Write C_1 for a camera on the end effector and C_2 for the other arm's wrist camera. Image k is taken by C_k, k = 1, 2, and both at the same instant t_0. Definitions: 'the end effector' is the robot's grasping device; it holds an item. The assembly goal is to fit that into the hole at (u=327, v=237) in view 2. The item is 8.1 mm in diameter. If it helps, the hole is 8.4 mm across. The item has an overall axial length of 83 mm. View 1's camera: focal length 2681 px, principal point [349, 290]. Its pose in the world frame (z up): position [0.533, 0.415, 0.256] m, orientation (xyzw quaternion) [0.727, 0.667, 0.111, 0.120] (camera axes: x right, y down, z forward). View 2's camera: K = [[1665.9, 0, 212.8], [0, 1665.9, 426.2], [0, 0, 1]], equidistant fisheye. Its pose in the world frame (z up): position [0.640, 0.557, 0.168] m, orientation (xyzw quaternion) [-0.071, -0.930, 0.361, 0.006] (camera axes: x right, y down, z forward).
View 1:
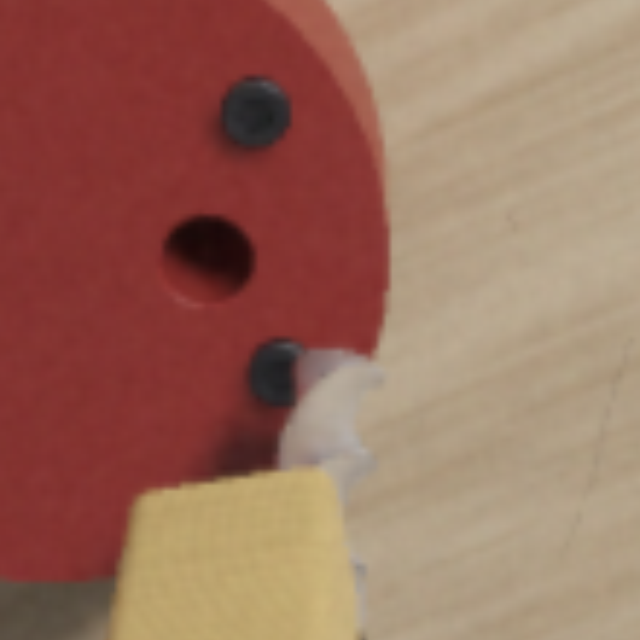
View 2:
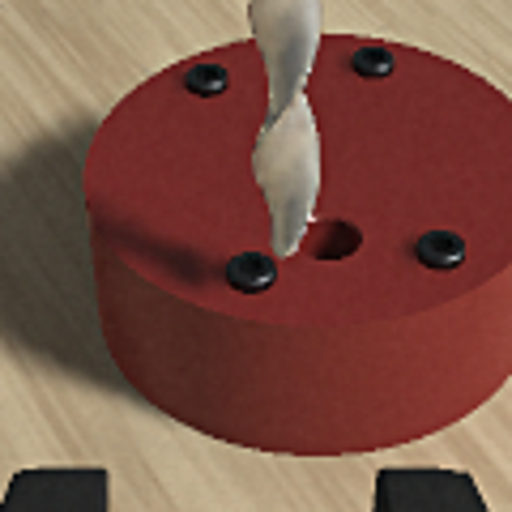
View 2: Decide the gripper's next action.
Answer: Tilt the item's rear end 3° nearer to the camera, pivoting on its leading end. Move the item 5.1 mm to the right and 12.8 mm further from the camera. Then push it straight in.
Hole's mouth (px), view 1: [206, 262]
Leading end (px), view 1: [341, 369]
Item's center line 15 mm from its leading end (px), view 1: [331, 432]
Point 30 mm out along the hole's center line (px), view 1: [188, 378]
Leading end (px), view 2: [286, 236]
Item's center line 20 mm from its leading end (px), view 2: [285, 98]
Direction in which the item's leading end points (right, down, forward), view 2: [0.04, 0.71, 0.70]
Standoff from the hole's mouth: 11.2 mm
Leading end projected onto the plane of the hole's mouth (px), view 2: [287, 304]
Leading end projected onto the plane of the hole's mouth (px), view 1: [341, 326]

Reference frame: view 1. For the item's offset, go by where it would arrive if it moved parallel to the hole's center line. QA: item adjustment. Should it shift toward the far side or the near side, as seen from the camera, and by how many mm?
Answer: Near side, 5.2 mm
